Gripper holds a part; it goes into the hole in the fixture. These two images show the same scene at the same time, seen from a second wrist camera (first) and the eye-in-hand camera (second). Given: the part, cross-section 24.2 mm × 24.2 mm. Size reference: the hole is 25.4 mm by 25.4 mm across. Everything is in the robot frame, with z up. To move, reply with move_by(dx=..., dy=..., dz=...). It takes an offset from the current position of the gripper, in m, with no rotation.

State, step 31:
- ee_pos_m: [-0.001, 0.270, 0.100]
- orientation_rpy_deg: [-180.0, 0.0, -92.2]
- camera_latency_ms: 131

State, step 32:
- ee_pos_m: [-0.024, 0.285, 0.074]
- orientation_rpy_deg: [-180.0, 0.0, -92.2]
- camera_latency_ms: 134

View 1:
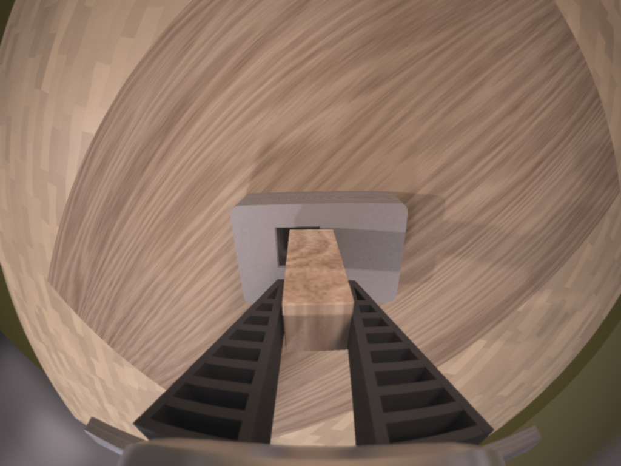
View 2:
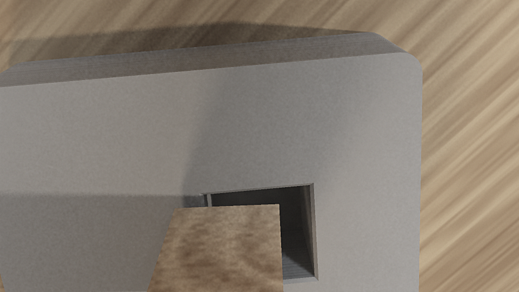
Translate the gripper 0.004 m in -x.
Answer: move_by(dx=-0.004, dy=0.000, dz=0.000)
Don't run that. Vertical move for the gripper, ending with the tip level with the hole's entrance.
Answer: move_by(dx=0.000, dy=0.000, dz=-0.003)
